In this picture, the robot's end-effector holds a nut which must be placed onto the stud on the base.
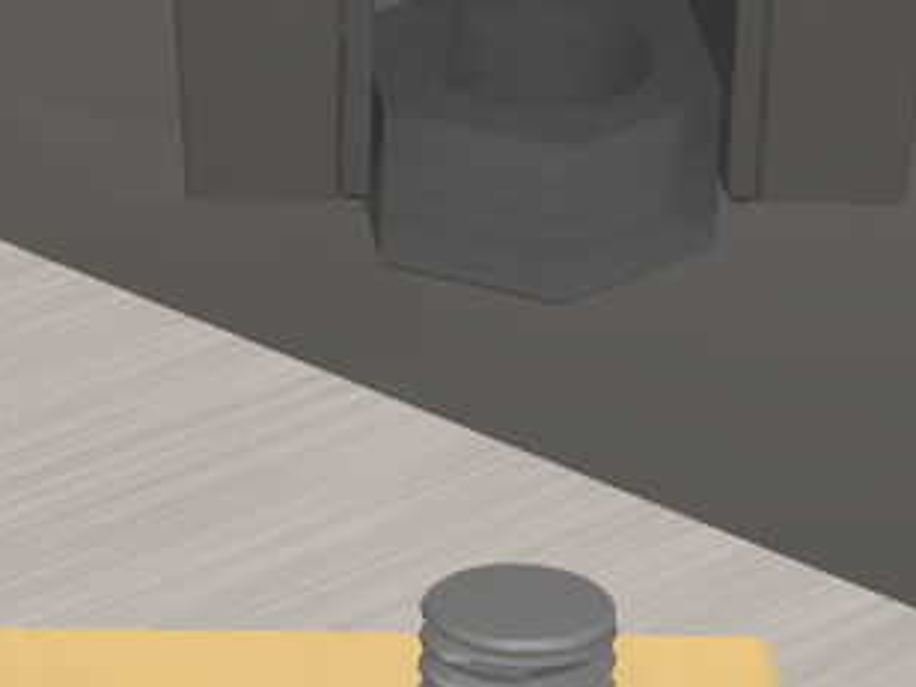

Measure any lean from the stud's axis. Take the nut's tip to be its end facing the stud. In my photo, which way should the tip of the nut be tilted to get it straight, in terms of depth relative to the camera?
Toward the camera
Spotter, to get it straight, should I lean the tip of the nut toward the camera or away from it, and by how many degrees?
Toward the camera, 8°
